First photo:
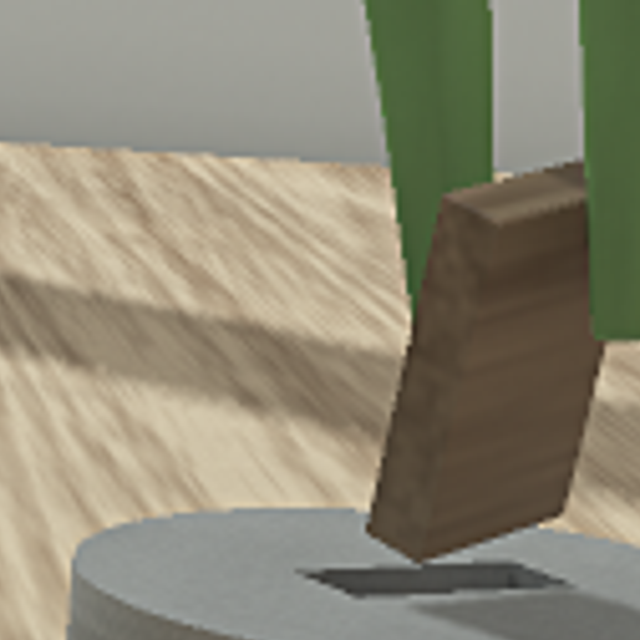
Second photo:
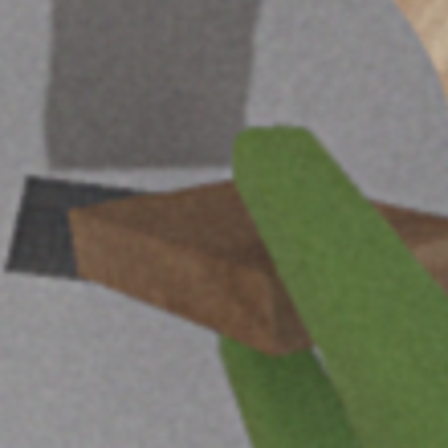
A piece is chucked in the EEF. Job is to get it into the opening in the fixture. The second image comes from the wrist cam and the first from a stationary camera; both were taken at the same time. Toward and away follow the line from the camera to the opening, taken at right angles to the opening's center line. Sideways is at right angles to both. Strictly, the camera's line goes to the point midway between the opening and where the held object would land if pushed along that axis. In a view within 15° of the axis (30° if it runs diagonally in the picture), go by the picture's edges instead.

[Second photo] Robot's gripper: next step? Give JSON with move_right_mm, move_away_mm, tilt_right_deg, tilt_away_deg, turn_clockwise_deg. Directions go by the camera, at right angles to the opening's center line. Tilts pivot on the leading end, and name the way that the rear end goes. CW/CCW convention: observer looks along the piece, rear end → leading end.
{"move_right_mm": -3.1, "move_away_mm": 1.7, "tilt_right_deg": -15, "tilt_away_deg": 7, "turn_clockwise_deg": 16}

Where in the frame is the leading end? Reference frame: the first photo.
(464, 526)

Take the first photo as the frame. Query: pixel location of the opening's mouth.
(436, 578)

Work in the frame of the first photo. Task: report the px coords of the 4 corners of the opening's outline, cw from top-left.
(293, 571), (510, 560), (578, 586), (358, 598)

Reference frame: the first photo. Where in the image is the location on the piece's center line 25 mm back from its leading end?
(537, 222)

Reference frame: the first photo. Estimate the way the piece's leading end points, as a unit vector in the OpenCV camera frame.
[-0.16, 0.88, 0.45]

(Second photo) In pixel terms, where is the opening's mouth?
(128, 238)

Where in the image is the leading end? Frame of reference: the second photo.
(167, 224)

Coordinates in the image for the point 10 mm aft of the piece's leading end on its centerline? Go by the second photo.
(235, 244)

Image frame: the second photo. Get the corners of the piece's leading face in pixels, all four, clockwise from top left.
(67, 209), (254, 172), (265, 238), (77, 276)

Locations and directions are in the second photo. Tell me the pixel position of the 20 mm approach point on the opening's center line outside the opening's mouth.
(237, 356)

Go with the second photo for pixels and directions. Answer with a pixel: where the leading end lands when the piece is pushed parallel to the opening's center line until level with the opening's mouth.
(142, 199)

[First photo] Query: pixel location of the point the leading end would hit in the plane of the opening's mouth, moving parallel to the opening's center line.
(458, 589)
